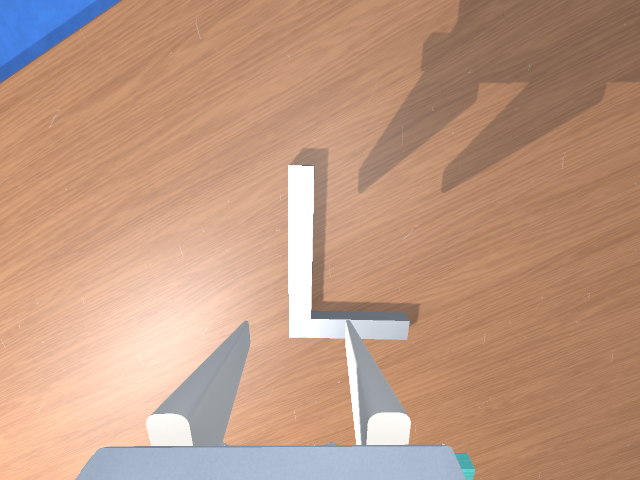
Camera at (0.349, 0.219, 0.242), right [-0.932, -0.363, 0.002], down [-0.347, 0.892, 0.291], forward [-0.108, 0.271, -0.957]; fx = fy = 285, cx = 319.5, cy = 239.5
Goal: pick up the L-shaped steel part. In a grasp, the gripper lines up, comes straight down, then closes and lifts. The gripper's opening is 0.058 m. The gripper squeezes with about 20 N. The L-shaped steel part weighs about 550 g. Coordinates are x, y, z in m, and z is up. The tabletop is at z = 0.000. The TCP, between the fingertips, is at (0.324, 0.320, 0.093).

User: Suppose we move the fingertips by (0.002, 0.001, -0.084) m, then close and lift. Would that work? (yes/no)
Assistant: yes
